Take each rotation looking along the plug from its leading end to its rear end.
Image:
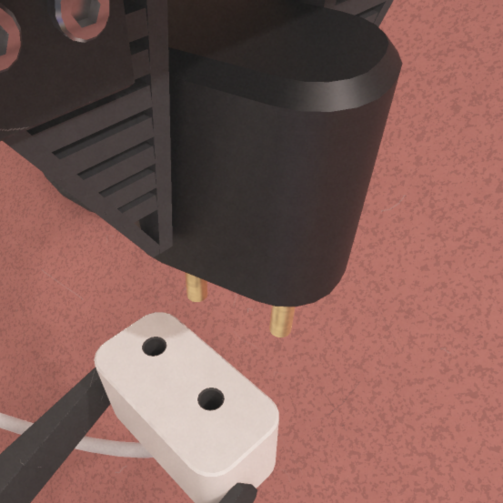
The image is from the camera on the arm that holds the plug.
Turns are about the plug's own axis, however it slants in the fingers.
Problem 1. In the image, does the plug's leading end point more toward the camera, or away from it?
away
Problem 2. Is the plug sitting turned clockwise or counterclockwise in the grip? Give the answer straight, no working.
clockwise
